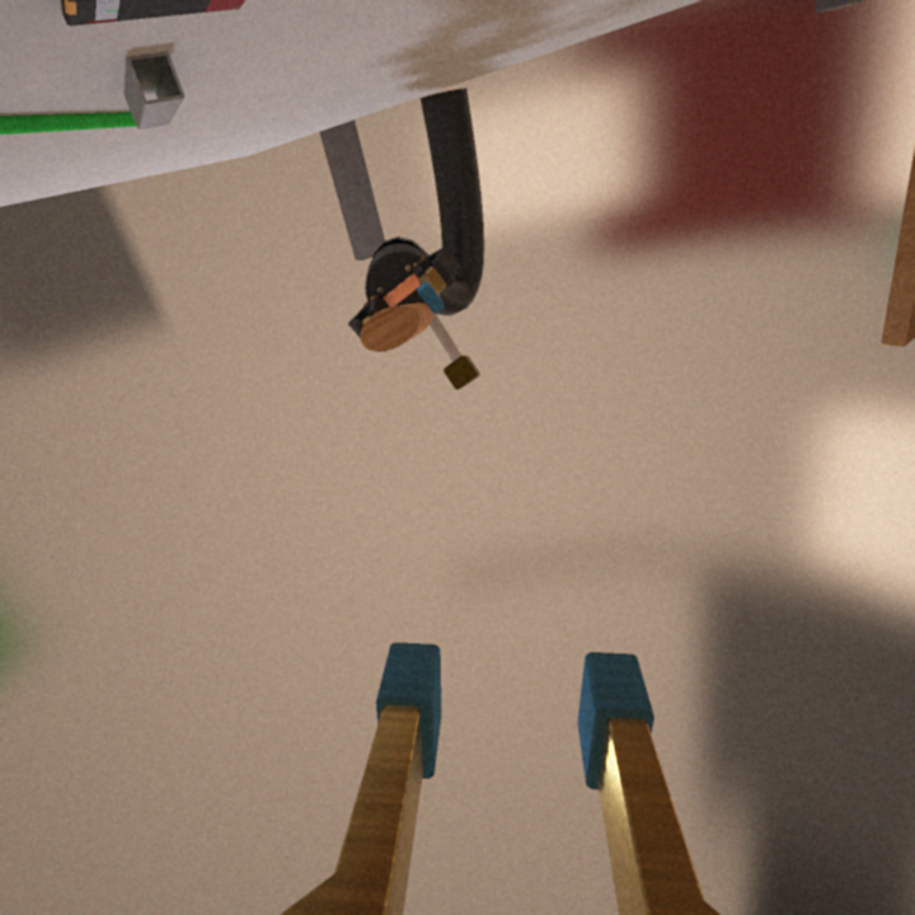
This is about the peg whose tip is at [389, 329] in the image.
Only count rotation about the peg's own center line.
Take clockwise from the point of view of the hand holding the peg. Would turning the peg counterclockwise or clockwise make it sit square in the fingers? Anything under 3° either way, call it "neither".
Clockwise
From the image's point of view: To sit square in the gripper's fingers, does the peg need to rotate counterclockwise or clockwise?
Counterclockwise
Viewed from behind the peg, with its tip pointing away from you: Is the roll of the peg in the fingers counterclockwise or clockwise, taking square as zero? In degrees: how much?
9° counterclockwise
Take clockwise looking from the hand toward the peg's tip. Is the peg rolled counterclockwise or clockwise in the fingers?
Counterclockwise
